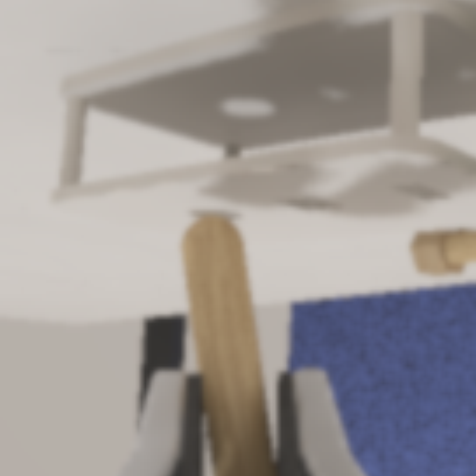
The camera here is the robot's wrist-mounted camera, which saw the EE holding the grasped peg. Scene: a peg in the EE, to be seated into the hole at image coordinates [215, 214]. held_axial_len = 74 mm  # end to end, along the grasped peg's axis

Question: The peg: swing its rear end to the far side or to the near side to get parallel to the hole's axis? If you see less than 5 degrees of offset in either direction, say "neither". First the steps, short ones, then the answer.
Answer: If it were straight, the peg would be seen about 80° from end-on
It's seen about 80° from end-on
Its rear end leans 80 - 80 = 0°
Answer: neither
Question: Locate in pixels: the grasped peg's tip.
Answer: (208, 216)
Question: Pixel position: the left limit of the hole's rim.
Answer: (187, 213)
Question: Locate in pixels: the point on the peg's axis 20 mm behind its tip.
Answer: (222, 317)
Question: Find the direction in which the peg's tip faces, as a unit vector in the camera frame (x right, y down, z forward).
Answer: [-0.14, -0.98, 0.10]
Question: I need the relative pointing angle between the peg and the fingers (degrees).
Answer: 60 degrees
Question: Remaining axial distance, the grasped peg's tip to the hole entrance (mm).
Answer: 5.2 mm
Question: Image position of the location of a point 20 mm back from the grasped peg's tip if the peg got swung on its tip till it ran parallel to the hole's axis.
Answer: (202, 318)
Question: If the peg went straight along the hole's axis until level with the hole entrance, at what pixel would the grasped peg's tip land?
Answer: (209, 190)
